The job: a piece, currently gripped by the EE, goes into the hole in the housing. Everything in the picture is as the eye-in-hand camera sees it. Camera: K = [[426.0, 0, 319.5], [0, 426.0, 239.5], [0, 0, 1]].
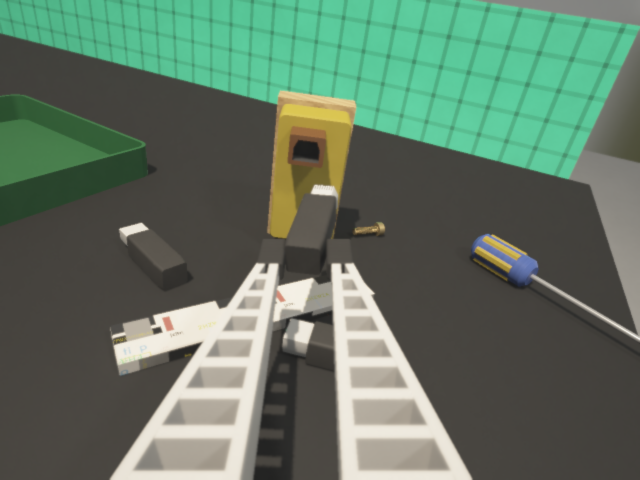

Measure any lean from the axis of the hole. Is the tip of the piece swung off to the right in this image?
Yes.

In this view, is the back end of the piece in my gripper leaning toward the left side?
Yes

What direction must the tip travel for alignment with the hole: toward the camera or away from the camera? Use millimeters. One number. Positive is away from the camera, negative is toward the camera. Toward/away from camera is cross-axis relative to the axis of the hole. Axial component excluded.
-13.0

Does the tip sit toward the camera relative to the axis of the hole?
no

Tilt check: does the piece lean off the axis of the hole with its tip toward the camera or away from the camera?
toward

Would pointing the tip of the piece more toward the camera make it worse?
Yes

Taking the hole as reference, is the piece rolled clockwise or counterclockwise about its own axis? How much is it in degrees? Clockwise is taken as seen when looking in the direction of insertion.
8 degrees counterclockwise

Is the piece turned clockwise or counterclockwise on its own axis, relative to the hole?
counterclockwise

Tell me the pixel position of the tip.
x=324, y=195

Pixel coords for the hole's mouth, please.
x=306, y=151

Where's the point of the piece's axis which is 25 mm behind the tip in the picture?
x=315, y=223

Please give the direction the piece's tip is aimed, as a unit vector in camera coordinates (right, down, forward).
[0.17, -0.58, 0.79]

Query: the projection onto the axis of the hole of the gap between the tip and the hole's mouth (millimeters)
24.5

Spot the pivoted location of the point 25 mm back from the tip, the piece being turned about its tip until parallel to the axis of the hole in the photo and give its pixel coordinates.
x=324, y=219

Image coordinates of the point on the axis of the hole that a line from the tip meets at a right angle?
x=304, y=169
